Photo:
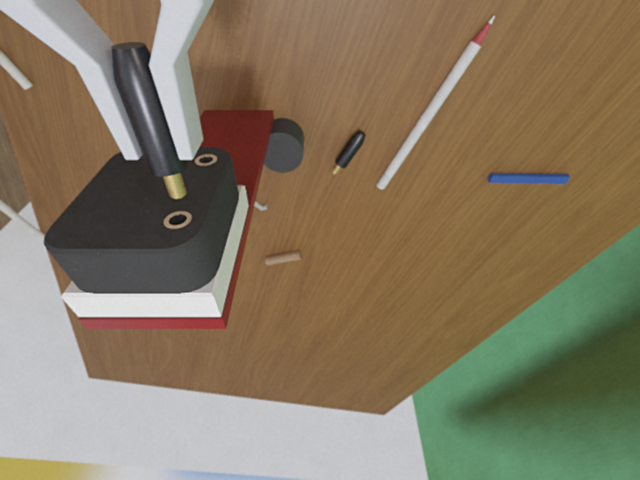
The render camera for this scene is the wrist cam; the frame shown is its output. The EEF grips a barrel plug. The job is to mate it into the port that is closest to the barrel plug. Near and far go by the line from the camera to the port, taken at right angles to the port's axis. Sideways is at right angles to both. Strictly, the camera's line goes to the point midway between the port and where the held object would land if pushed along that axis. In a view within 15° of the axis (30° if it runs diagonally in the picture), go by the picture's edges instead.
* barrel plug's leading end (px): [178, 195]
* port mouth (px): [177, 219]
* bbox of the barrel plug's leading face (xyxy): [172, 192, 184, 198]
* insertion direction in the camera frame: [0.00, 0.72, 0.69]
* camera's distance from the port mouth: 12.6 cm
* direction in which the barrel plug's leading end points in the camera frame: [0.00, 0.74, 0.67]
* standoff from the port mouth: 7.9 mm
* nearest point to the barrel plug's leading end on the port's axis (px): [170, 201]
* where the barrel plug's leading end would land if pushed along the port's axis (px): [185, 213]
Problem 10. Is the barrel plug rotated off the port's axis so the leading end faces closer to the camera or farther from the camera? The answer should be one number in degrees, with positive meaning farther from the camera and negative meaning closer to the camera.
-1.7
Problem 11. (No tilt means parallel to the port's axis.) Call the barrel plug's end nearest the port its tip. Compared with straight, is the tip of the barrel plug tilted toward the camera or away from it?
The tip is tilted 1.7° toward the camera.
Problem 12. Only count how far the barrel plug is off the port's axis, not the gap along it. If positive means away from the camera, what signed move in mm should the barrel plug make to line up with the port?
-2.1 mm
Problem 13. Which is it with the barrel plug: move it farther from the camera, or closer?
Move it closer to the camera, 2.1 mm.
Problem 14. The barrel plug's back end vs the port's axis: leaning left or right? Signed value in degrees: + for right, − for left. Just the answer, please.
1.2
